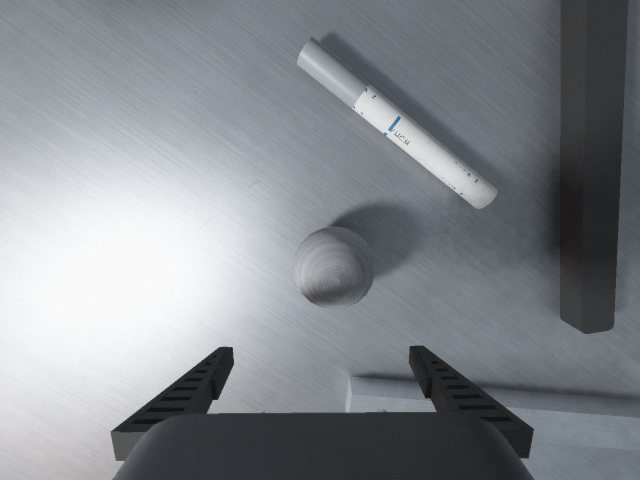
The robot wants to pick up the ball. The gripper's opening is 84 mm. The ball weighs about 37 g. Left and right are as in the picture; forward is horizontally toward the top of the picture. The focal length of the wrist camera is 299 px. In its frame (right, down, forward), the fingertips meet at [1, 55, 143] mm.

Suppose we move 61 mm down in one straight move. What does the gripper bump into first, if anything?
Nothing

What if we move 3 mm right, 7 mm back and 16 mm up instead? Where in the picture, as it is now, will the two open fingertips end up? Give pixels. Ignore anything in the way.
[230, 393] and [425, 391]
